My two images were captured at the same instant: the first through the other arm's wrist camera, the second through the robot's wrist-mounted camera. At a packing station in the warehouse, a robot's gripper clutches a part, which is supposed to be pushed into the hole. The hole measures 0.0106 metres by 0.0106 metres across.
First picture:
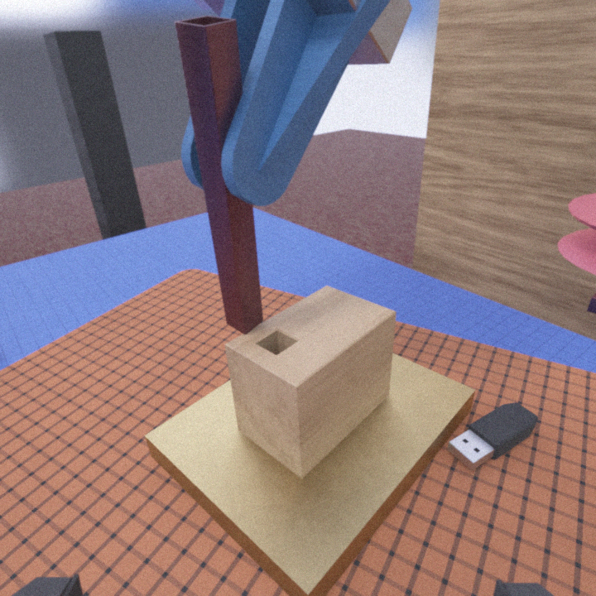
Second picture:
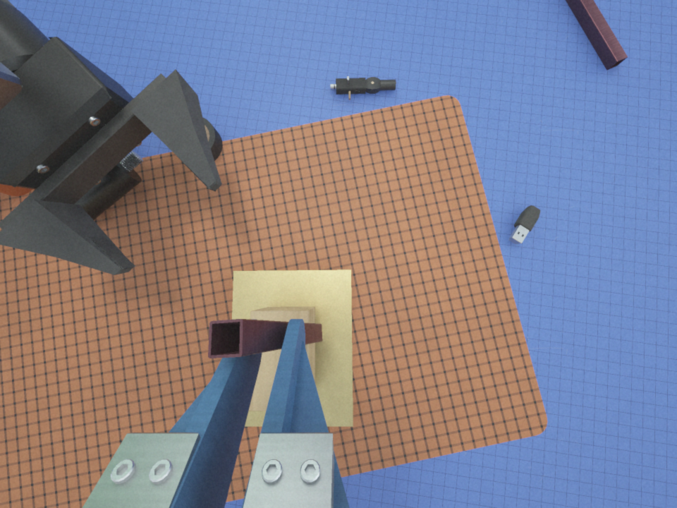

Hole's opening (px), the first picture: (276, 341)
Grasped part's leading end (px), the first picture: (245, 321)
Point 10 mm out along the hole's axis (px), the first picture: (274, 316)
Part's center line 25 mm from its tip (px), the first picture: (237, 267)
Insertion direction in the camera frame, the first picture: [0.05, 0.86, 0.51]
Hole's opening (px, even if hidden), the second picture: (285, 333)
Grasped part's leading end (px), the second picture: (313, 333)
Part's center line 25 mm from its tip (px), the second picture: (300, 333)
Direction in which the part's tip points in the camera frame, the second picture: [0.18, 0.24, 0.95]
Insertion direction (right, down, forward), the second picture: [0.02, 0.12, 0.99]
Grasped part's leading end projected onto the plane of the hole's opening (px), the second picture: (313, 332)
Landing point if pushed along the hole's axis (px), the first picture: (245, 325)

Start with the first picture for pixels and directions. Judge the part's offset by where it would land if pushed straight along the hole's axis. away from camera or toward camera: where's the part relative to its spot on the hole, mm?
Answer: away from camera, 12.4 mm

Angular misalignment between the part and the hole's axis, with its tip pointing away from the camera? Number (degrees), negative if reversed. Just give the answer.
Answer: 12

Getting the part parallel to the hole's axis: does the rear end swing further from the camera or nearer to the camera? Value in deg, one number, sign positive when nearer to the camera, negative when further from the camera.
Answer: -12

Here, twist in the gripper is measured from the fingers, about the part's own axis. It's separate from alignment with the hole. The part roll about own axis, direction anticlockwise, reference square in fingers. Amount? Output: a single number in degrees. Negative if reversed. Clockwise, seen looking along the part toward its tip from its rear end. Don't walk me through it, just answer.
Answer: 3
